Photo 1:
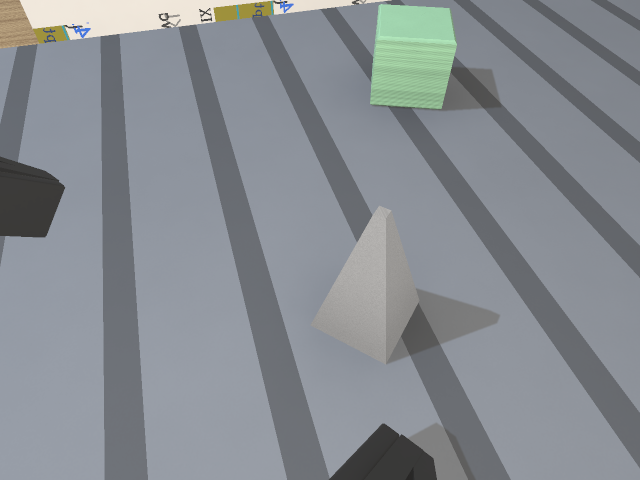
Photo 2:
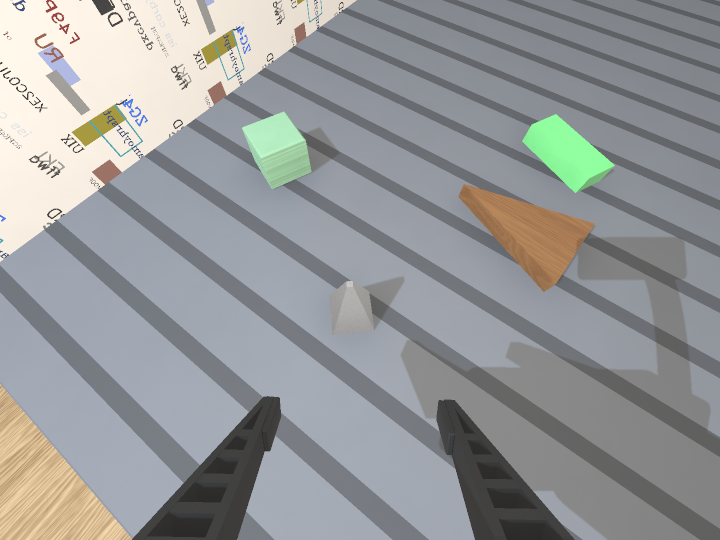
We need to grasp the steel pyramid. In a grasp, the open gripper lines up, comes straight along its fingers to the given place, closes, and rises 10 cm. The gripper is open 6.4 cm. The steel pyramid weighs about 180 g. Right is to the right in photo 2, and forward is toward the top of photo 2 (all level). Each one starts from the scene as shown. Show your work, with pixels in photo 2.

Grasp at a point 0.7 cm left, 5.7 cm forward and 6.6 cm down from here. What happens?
Open fingertips: (301, 319) and (396, 321)
Their height above the table: 3.6 cm
Way in: clear.
Between the pads: nothing. They close 0.7 cm short of it.
Answer: The fingers miss it, and close on air.

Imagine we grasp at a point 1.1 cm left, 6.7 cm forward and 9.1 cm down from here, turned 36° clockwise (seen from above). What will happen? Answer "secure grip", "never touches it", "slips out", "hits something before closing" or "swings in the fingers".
Open fingertips: (312, 292) and (379, 342)
Their height above the table: 1.1 cm
Way in: clear.
The fingers overlap it by 1.3 cm from their tips.
They meet a corner or a slope.
That's too steep for friction to hold.
Answer: slips out
